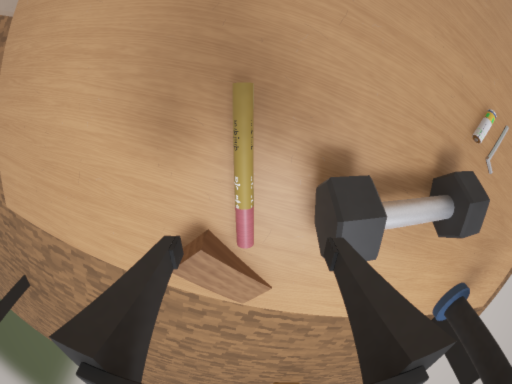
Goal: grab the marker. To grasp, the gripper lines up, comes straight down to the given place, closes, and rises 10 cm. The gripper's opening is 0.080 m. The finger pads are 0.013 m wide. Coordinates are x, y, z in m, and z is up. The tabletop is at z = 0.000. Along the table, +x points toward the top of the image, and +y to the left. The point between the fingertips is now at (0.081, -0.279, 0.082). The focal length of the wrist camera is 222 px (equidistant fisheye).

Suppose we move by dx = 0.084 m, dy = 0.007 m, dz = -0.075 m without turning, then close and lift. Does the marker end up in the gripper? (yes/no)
yes

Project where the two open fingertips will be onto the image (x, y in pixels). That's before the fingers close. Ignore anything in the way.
(193, 92) and (298, 92)

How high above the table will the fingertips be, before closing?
0.008 m
